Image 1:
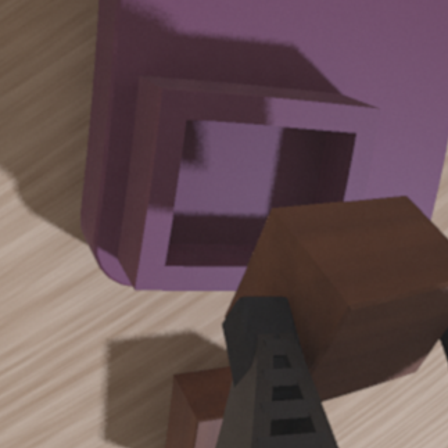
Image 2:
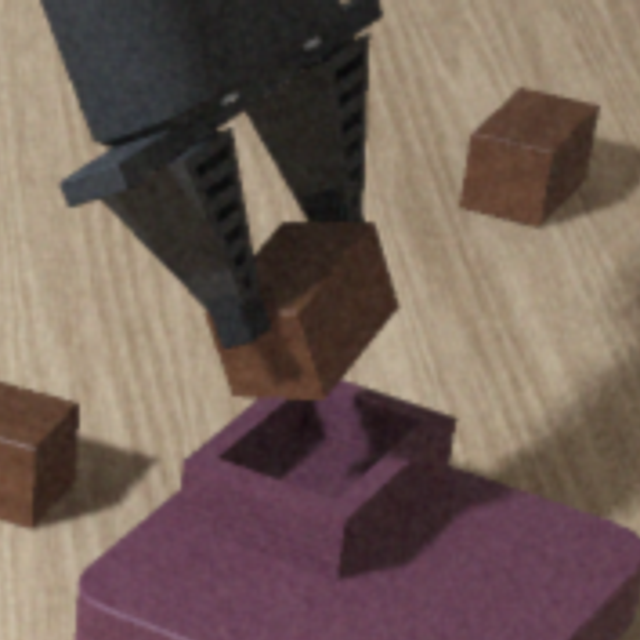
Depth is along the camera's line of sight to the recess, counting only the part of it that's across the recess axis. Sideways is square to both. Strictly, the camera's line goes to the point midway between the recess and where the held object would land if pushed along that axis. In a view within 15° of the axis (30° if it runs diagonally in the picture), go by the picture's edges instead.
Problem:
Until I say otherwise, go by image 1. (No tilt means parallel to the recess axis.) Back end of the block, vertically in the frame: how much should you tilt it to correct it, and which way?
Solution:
9°, up
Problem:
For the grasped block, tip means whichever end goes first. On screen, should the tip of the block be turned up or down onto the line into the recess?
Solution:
down
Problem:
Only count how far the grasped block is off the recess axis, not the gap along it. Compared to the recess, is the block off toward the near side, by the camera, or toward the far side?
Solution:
Toward the far side, 2.9 mm.
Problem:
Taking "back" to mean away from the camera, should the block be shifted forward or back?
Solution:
forward
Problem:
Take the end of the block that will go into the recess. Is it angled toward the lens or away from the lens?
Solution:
Toward the lens
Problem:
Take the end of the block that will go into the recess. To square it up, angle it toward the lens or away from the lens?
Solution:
Away from the lens
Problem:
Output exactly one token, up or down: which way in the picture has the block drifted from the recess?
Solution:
down
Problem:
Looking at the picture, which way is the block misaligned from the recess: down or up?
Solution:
Down
